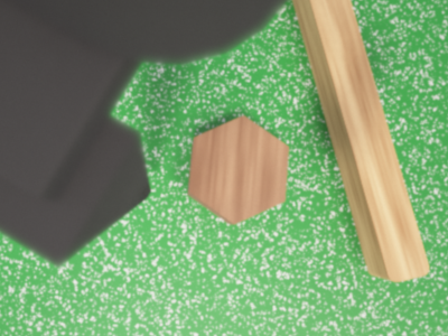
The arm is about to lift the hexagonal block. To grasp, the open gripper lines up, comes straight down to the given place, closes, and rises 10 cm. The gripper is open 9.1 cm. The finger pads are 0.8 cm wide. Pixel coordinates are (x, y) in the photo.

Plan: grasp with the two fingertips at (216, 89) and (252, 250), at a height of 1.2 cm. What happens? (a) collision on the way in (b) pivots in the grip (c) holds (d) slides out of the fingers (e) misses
c
